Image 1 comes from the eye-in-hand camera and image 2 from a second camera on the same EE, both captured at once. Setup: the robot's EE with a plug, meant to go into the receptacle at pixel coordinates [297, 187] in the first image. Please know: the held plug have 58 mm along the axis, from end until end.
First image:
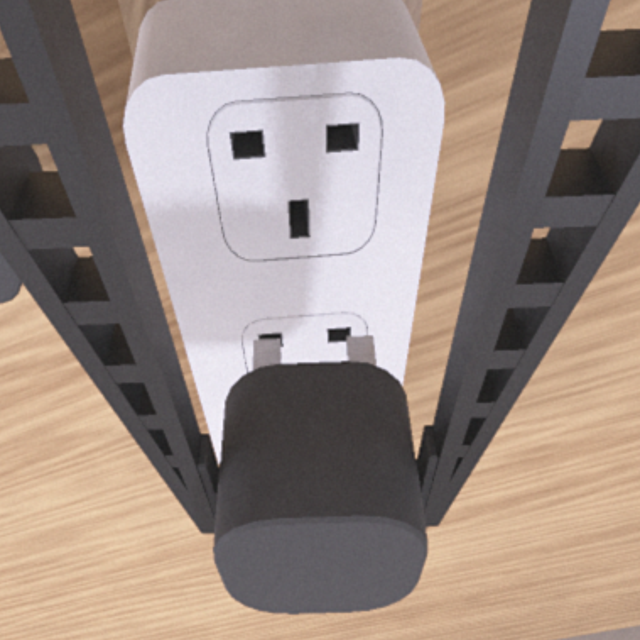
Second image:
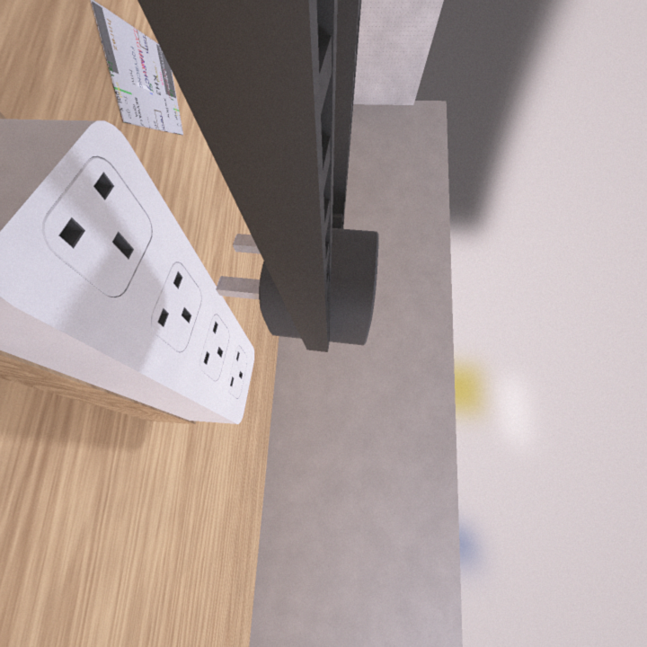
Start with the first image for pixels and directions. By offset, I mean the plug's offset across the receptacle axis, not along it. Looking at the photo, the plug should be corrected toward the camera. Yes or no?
Yes

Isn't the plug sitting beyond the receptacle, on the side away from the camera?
Yes

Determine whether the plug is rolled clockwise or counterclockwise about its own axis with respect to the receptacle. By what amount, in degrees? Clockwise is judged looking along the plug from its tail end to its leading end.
0°

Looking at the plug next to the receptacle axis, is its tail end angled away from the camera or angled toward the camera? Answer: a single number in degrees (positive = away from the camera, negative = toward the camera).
-1

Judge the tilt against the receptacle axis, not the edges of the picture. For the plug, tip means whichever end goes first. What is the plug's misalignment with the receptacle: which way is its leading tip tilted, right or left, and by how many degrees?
Right, 3 degrees

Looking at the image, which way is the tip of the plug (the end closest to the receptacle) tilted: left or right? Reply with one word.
right
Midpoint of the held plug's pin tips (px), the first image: [314, 375]
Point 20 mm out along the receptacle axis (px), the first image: [303, 234]
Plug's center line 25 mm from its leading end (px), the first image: [317, 450]
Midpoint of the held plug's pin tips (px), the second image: [235, 277]
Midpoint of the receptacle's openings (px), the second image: [109, 230]
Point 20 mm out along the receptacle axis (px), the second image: [164, 232]
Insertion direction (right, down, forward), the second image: [-1.00, -0.05, 0.05]
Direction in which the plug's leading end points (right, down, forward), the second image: [-0.99, -0.10, 0.09]
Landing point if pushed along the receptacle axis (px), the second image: [150, 273]
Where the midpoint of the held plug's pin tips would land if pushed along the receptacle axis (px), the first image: [303, 282]
